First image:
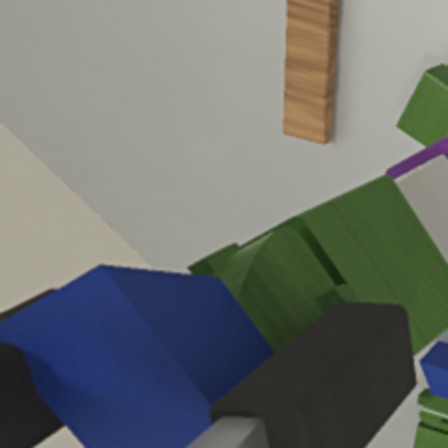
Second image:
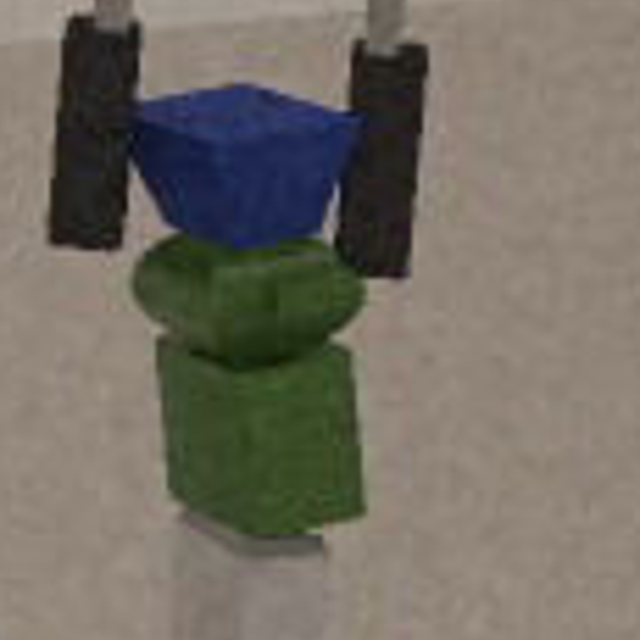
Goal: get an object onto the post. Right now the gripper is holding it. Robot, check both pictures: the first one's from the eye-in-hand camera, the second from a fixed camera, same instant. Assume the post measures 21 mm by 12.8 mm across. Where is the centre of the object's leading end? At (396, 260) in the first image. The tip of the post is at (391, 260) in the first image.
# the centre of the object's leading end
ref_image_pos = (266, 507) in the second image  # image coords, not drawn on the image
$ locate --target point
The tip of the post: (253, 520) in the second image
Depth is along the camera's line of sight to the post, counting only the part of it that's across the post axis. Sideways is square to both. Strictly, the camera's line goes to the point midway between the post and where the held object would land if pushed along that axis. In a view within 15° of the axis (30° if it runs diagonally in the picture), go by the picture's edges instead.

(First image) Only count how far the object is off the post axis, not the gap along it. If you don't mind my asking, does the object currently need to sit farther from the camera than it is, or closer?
farther

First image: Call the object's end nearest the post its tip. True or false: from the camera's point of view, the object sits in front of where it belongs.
True

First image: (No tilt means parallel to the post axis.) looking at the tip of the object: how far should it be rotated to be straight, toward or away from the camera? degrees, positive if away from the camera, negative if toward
+6°

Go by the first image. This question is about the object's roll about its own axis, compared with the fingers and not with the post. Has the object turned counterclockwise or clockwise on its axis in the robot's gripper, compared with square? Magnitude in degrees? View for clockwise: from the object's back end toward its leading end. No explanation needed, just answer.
30° counterclockwise

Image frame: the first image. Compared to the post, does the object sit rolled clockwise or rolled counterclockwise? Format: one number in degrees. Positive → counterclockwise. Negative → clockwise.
+1
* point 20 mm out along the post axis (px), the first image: (332, 305)
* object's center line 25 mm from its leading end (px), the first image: (299, 320)
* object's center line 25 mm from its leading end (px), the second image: (250, 325)
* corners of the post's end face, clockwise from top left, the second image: (182, 503), (257, 497), (325, 537), (248, 543)
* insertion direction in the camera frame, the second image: [0.00, 0.98, 0.18]
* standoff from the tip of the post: 1.6 mm
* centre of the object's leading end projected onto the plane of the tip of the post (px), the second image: (266, 519)
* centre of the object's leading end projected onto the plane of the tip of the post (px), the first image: (400, 257)

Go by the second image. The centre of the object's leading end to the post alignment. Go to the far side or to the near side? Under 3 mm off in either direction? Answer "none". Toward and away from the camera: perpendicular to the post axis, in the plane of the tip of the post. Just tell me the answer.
none

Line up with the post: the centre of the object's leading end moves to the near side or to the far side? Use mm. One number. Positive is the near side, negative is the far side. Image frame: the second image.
+0.6
